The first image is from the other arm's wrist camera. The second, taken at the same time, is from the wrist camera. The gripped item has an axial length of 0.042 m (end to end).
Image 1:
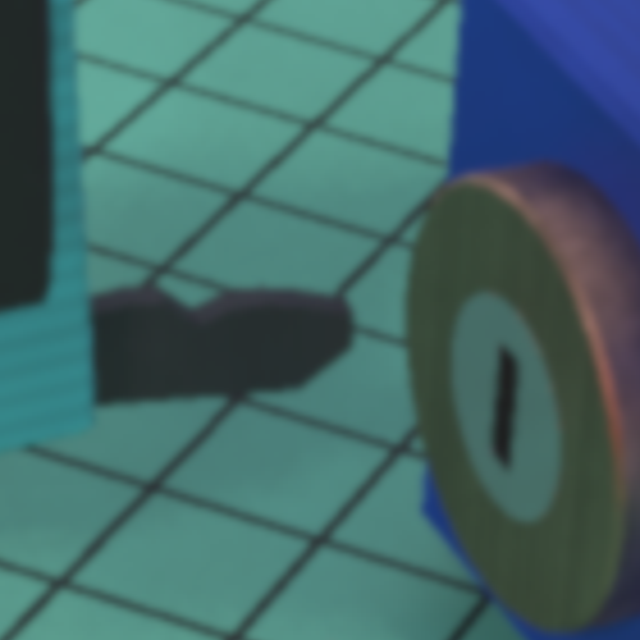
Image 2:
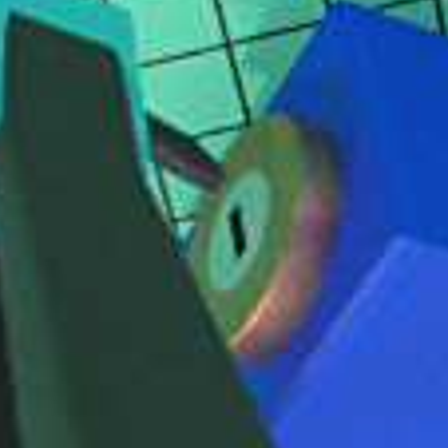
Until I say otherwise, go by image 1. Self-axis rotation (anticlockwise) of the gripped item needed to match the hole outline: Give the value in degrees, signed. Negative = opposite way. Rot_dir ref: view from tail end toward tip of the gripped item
-3

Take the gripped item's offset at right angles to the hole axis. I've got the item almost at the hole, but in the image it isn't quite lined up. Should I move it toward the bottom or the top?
bottom

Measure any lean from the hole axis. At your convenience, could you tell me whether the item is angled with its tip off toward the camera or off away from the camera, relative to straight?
Toward

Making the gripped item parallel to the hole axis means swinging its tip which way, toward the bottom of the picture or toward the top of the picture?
Up

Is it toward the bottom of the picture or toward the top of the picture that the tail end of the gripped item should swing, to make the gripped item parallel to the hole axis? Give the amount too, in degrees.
7 degrees down

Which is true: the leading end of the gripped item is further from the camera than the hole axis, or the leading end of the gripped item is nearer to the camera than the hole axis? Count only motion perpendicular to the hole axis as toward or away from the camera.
Further

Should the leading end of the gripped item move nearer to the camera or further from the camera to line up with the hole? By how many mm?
4.1 mm nearer
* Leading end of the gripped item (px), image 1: (349, 322)
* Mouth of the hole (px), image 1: (505, 407)
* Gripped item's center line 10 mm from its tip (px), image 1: (171, 335)
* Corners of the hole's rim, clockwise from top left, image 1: (500, 339), (520, 362), (510, 474), (490, 451)
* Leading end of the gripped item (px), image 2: (218, 180)
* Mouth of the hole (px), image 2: (238, 231)
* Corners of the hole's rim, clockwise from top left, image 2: (239, 199), (248, 246), (237, 263), (228, 216)
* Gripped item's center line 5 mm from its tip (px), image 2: (179, 158)
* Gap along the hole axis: 6.4 mm
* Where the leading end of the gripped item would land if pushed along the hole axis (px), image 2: (273, 198)
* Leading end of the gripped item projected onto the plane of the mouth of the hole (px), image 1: (451, 301)
